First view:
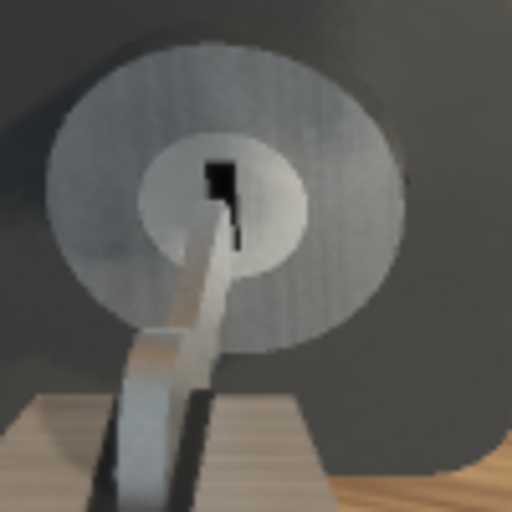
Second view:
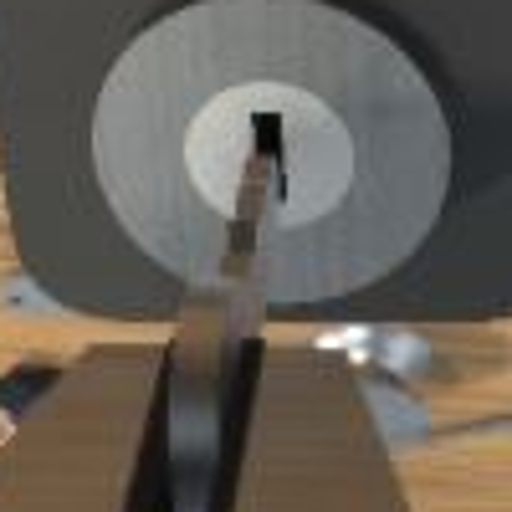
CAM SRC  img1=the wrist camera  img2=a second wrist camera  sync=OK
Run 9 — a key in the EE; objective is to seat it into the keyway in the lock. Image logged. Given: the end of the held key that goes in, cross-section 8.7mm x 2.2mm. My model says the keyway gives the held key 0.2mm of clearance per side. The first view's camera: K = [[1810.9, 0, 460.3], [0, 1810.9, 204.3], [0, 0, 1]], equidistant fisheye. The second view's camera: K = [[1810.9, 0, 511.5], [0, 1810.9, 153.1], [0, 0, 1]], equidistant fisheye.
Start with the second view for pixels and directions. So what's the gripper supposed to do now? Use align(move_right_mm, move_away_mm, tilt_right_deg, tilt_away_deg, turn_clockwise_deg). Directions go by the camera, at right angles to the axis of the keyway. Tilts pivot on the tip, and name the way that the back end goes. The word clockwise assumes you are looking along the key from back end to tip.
align(0.0, 0.0, 0, 0, 0)
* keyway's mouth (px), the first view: [223, 206]
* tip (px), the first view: [218, 225]
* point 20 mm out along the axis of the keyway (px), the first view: [194, 341]
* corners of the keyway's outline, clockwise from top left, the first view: [204, 161], [234, 161], [241, 251], [212, 251]
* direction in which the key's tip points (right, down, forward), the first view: [0.01, -0.51, 0.86]
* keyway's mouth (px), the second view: [269, 156]
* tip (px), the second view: [265, 175]
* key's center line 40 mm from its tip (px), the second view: [202, 491]
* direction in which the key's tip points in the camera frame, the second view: [-0.01, -0.52, 0.86]
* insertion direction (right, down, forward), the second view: [0.00, -0.52, 0.86]
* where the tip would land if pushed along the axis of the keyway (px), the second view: [269, 156]
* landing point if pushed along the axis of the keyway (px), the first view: [222, 206]
